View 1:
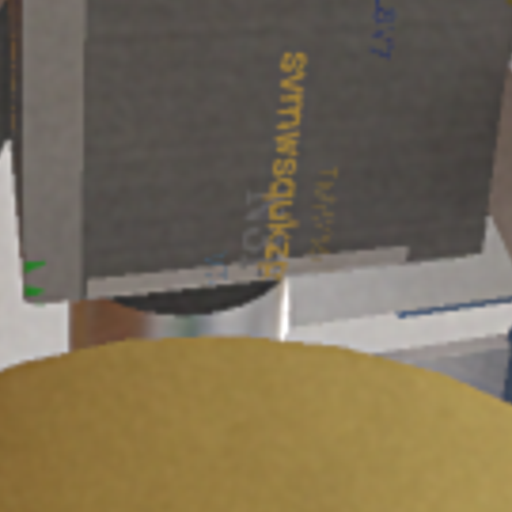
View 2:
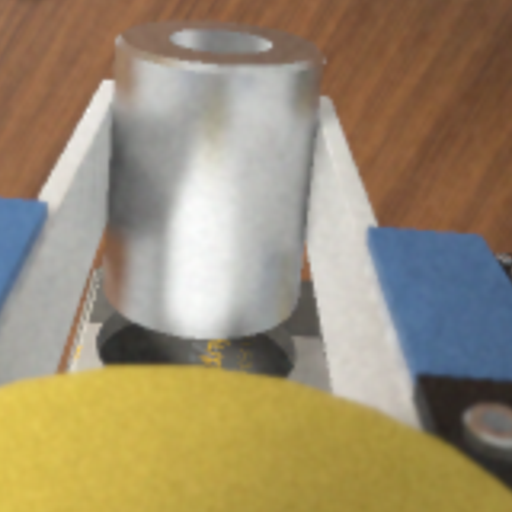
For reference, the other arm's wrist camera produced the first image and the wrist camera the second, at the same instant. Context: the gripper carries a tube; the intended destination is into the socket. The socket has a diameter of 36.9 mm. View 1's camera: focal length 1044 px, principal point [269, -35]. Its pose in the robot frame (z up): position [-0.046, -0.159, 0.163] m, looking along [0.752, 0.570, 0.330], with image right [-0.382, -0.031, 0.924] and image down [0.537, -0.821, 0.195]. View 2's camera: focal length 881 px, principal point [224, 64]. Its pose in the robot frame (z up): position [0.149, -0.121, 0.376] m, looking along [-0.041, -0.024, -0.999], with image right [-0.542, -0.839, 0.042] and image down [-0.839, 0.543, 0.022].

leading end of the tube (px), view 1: [181, 244]
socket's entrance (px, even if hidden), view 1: [202, 187]
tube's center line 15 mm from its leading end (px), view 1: [177, 321]
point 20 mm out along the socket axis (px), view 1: [196, 293]
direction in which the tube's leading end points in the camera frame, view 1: [0.07, -0.94, -0.33]
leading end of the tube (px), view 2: [201, 285]
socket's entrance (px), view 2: [196, 343]
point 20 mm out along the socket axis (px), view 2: [204, 243]
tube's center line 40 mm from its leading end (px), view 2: [217, 77]
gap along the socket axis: 10 mm
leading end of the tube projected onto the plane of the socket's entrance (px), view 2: [197, 334]
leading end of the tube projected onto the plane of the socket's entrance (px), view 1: [184, 189]

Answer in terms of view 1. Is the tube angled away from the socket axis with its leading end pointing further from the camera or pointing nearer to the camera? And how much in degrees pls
0 degrees

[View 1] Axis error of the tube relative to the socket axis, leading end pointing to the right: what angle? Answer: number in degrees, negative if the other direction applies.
0

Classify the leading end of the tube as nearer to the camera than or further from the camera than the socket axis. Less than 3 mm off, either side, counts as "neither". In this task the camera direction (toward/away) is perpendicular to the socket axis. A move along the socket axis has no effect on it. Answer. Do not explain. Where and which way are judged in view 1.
neither

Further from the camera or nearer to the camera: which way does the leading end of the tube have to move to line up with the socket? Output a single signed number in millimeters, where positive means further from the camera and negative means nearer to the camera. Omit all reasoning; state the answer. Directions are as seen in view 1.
1
